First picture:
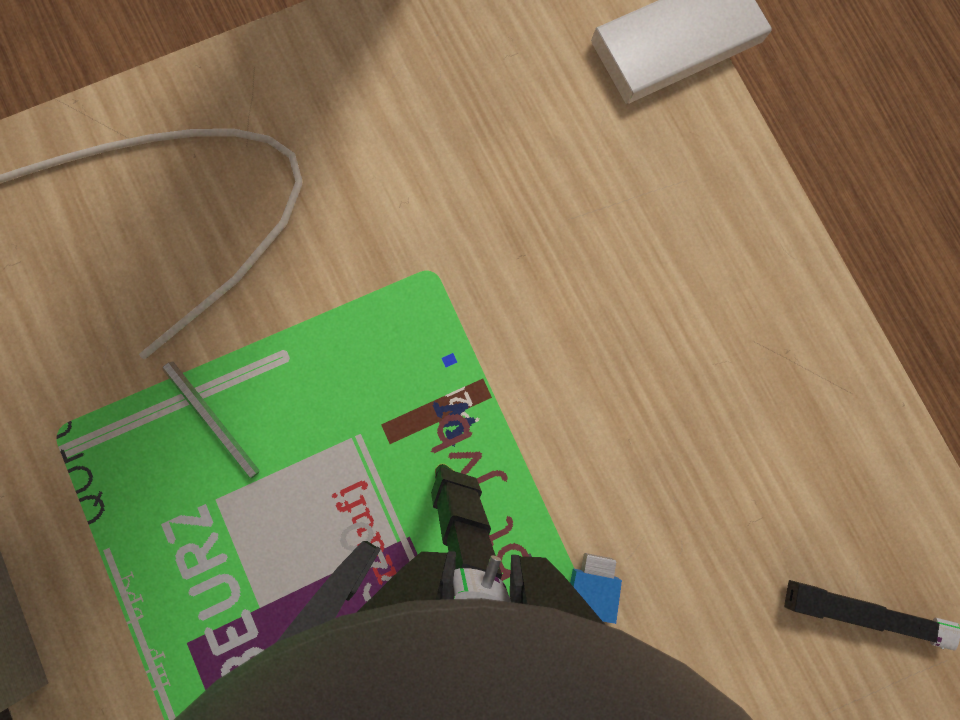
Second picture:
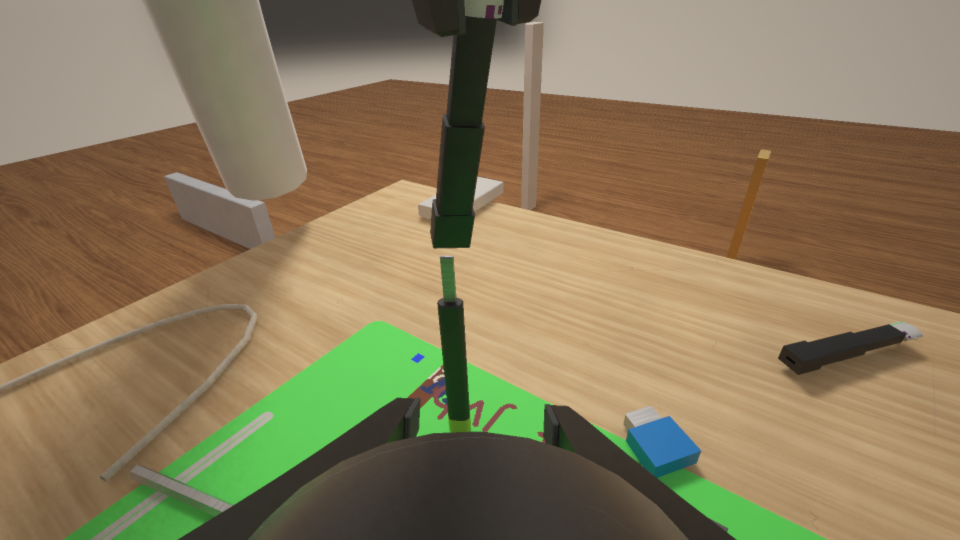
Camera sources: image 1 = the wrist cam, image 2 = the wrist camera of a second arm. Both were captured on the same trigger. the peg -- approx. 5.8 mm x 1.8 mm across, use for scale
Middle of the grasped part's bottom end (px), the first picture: (454, 485)
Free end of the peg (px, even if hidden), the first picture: (449, 482)
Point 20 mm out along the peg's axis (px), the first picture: (450, 485)
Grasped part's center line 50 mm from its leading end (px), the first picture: (466, 534)
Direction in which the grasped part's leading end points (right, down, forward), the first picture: [-0.12, -0.11, 0.99]
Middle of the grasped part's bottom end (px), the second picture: (449, 239)
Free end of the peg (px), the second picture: (446, 256)
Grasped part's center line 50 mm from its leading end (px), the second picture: (463, 122)
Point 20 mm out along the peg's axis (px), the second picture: (443, 212)
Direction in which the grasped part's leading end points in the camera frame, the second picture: [-0.14, 0.73, 0.67]
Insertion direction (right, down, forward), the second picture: [0.03, 0.85, 0.53]
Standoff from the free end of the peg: 8 mm
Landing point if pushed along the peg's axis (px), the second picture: (451, 256)
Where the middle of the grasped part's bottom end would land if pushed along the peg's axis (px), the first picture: (453, 484)
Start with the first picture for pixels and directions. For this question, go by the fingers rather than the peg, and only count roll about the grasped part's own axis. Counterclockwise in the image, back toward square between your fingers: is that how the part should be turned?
Yes
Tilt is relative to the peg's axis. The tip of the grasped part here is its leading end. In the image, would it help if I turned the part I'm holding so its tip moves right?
Yes
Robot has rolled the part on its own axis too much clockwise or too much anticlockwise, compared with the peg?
anticlockwise
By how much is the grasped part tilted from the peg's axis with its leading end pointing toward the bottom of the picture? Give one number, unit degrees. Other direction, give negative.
-14
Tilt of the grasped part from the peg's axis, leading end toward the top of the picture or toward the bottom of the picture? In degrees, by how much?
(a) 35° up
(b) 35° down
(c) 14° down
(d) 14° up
d
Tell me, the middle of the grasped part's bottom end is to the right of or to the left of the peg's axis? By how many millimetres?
Right, 2 mm
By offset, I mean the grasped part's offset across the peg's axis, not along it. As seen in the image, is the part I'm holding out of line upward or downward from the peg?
downward
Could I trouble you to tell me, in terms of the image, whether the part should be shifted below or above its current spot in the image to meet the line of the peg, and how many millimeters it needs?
Above, 1 mm
